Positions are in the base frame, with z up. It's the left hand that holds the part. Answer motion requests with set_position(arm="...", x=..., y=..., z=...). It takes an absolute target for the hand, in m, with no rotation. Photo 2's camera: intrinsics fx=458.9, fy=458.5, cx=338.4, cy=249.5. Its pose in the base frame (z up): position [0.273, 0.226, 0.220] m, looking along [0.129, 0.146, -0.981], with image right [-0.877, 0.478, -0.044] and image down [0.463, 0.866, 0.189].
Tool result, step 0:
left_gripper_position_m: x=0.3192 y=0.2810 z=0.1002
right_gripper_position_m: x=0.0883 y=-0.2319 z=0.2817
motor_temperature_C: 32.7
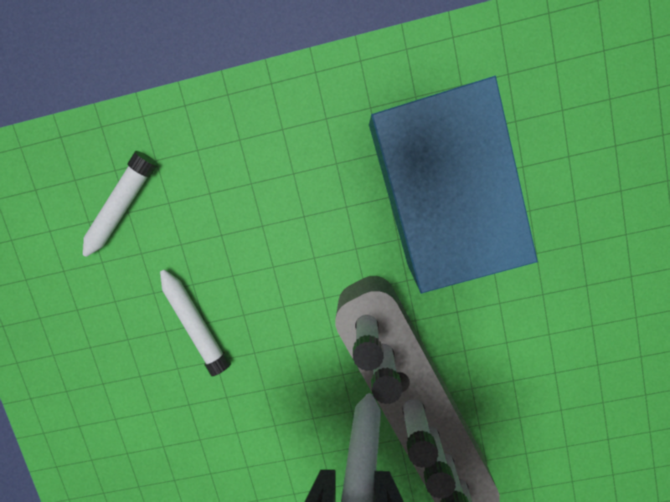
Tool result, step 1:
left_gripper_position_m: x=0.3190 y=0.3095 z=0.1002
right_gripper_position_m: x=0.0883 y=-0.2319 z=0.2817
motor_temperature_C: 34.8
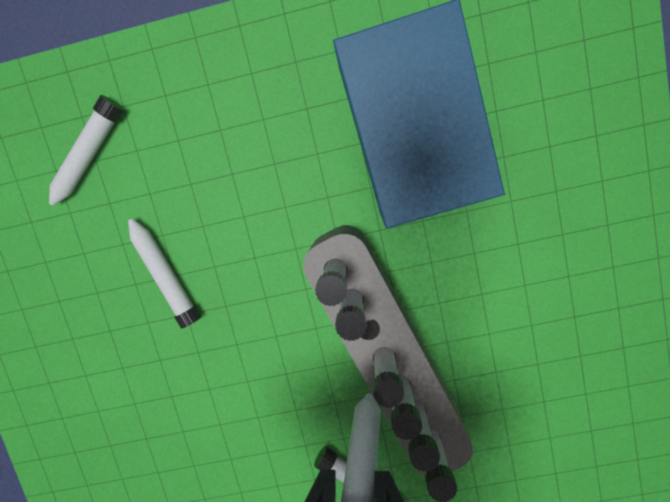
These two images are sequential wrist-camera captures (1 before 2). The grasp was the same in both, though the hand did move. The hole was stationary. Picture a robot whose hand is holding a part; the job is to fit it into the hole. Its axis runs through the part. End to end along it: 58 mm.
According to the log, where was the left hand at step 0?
x=0.3192 y=0.2810 z=0.1002
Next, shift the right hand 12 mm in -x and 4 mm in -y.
set_position(arm="right", x=0.0763, y=-0.2359, z=0.2817)
